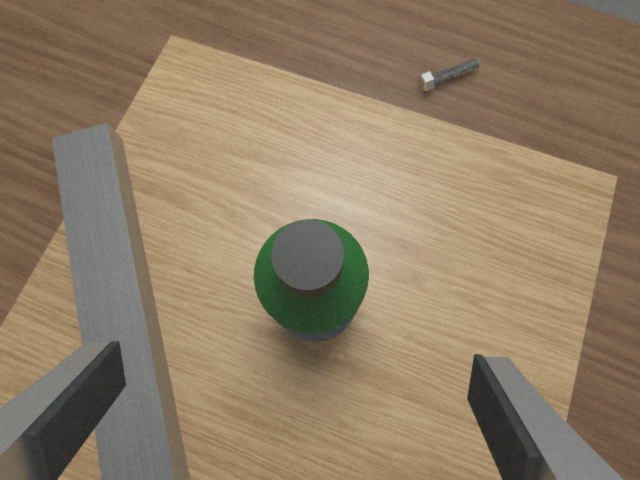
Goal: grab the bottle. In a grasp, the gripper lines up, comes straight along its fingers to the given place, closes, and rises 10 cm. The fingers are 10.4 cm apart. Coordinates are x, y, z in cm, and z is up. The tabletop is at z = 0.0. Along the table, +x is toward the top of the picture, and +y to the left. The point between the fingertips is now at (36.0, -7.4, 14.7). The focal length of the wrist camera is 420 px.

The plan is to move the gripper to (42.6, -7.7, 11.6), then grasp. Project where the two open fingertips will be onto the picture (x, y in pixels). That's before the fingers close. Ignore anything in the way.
(185, 198) and (436, 205)

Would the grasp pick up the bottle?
No.

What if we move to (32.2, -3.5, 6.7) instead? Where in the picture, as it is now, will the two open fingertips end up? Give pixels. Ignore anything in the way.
(111, 449) and (337, 459)

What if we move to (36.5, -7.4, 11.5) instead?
(164, 349) and (440, 359)
